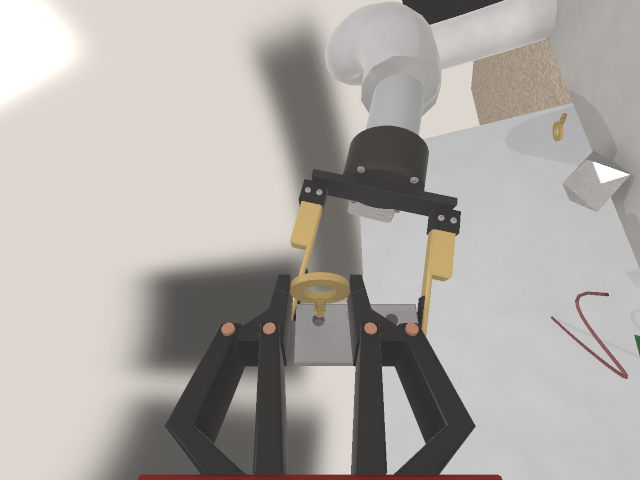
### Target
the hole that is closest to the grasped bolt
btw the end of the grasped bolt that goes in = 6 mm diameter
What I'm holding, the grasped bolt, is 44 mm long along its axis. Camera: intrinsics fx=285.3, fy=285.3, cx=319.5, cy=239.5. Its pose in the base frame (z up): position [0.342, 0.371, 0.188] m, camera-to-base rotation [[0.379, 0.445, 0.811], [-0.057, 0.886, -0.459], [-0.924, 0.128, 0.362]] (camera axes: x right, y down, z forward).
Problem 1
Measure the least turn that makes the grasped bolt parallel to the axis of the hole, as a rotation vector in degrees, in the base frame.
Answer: [2, 0, -6]
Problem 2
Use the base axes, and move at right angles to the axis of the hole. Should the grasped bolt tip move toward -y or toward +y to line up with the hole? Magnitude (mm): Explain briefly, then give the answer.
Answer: Move to the right ≈ -0.7 mm, along [0.38, -0.06, -0.92]
Move toward the bottom of the picture ≈ 2.5 mm, along [0.02, 1.00, -0.05]
y: -0.7 × -0.06 + 2.5 × 1.0 = 2.5 mm
=> +y, 2.5 mm
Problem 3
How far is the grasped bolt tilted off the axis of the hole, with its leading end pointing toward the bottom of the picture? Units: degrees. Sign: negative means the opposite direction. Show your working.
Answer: Leading end at [319, 312]
30 mm back along its center line: [319, 289]
If it were straight, that would be at [319, 296]
The difference has a component of 7.4 px toward the top of the picture
At about 2.18 px/mm, that's 7.4 / 2.18 = 3.4 mm
Its rear end leans asin(3.4 / 30) = 7° that way, so its leading end points toward the bottom of the picture
=> 7
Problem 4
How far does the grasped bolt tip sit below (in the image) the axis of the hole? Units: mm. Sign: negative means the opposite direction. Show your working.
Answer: Leading end at [319, 312], hole at [318, 320]
Gap along the axis ≈ 7.6 mm
Pushed straight in, it lands at [319, 315]
Its miss has a component of 4.5 px toward the top of the picture
Scale that way ≈ 1.81 px/mm
Offset = 4.5 / 1.81 = 2.5 mm
=> -2.5
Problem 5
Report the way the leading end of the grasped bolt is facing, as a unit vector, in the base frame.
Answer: [0.92, 0.11, 0.37]
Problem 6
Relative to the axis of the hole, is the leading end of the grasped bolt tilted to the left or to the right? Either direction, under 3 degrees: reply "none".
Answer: none
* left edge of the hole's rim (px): [312, 320]
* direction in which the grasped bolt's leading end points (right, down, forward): [0.00, 0.56, 0.83]
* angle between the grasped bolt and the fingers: 74 degrees
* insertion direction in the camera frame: [0.00, 0.46, 0.89]
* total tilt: 6 degrees
